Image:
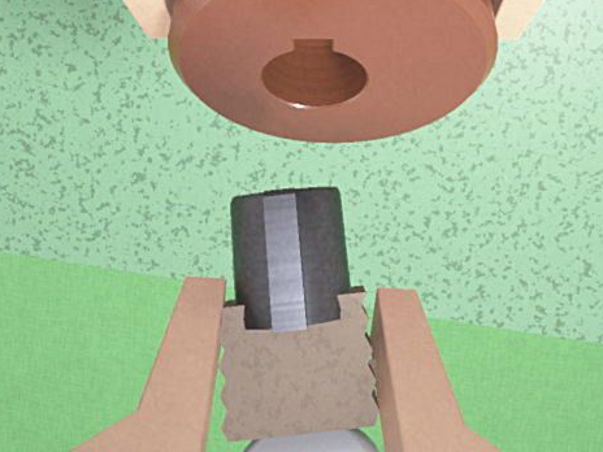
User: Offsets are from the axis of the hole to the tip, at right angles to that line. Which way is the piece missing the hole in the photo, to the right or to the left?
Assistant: It's missing it to the left.

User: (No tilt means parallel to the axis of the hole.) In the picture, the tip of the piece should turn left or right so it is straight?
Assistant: right

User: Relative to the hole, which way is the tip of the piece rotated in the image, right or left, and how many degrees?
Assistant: Left, 7 degrees

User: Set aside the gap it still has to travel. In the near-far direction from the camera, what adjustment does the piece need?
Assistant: Move it farther from the camera.

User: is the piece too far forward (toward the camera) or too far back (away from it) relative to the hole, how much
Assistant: too far forward, 3.3 mm

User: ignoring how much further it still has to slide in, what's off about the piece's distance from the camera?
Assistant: it's too close

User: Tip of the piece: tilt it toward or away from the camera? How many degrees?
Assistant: Away, 21°

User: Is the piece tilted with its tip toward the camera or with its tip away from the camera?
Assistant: It's tilted 21° with its tip toward the camera.
